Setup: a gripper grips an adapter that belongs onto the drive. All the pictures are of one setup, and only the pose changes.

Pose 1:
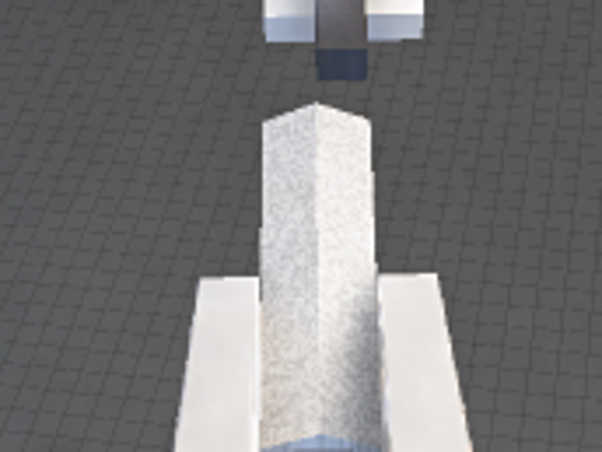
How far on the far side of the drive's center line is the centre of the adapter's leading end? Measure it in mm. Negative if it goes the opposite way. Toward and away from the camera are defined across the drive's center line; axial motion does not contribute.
1.9
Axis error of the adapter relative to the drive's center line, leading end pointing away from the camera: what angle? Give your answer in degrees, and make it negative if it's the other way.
0
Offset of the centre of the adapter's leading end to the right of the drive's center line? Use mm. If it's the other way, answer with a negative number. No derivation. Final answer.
-3.3
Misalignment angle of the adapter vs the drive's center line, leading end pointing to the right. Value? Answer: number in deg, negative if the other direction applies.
0
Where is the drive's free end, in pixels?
[341, 64]
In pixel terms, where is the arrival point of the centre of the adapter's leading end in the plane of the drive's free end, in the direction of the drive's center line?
[315, 75]

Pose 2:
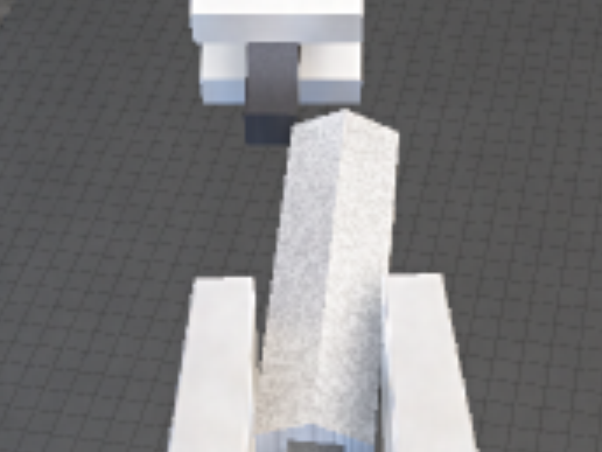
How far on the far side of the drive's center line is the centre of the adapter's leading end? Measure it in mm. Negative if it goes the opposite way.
1.8
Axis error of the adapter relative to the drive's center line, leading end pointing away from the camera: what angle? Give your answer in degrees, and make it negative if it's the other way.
3
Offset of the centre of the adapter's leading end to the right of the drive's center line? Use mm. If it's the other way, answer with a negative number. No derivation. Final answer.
9.0
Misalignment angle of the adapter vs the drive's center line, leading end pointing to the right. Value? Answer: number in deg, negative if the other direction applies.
5
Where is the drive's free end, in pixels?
[271, 130]
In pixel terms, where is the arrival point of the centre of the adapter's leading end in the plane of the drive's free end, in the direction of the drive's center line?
[345, 141]

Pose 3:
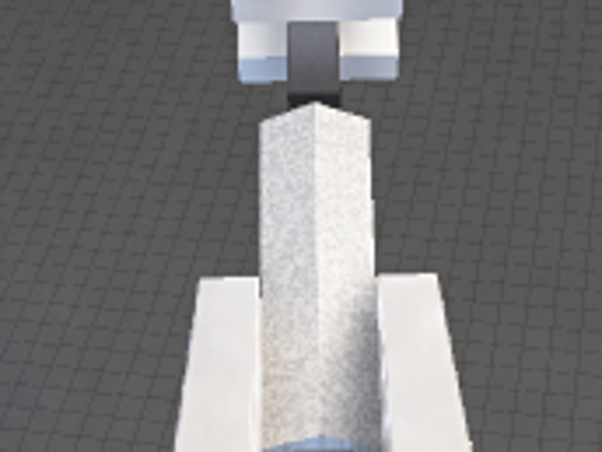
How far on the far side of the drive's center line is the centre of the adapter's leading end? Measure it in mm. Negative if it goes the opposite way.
0.0
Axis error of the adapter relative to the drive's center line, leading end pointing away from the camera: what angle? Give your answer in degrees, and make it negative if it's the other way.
0
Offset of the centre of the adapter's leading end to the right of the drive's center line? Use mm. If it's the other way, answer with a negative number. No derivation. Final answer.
0.0
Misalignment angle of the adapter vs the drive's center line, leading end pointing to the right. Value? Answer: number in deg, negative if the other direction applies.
0
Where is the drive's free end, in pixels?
[314, 108]
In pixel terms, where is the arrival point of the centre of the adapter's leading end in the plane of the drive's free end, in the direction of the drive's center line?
[314, 108]

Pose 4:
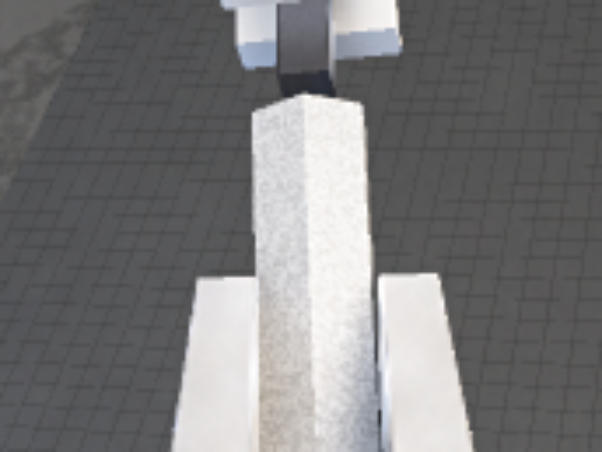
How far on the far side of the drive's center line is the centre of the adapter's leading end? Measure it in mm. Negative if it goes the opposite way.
-1.4
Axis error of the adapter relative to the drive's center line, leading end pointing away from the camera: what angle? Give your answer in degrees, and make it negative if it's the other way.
-9
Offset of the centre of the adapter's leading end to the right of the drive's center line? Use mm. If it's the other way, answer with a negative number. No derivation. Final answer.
0.3
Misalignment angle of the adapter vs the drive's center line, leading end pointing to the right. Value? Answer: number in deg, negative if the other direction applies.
-1
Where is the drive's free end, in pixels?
[306, 88]
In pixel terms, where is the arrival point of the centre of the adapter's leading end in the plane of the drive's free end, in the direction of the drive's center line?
[308, 81]

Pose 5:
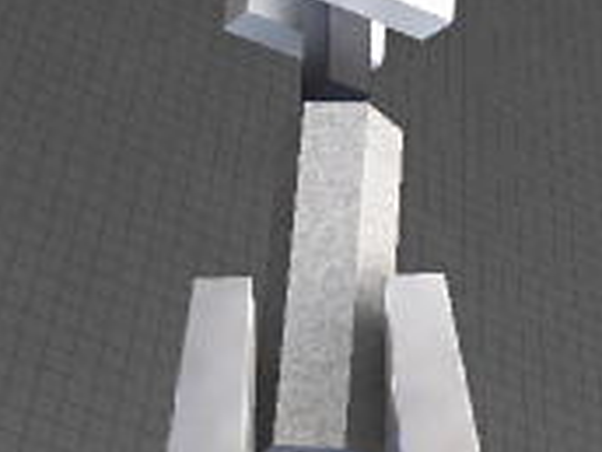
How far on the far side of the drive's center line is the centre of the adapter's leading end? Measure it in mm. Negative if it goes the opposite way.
-1.0
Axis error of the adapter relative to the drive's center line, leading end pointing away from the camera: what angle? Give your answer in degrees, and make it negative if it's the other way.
0
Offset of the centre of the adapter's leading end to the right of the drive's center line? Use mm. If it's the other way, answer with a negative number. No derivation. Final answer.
0.7
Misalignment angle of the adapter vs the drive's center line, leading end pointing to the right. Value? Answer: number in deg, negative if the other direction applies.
3
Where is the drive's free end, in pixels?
[335, 98]
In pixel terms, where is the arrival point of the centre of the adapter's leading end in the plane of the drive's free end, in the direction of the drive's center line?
[341, 93]

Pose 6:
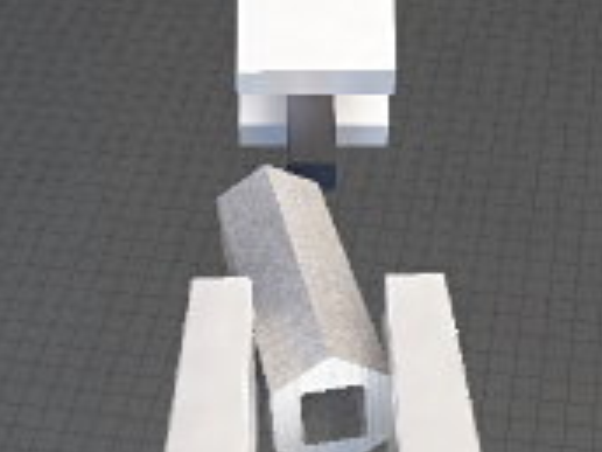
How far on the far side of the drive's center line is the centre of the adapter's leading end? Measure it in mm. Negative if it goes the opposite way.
-3.6
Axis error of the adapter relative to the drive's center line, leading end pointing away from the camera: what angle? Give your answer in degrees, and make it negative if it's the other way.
28
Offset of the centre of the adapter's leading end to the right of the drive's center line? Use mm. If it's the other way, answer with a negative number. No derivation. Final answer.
-5.5
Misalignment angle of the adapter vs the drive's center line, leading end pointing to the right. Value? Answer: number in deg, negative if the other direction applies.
-10
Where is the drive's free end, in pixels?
[311, 177]
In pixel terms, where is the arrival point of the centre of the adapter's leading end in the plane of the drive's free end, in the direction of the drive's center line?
[269, 161]
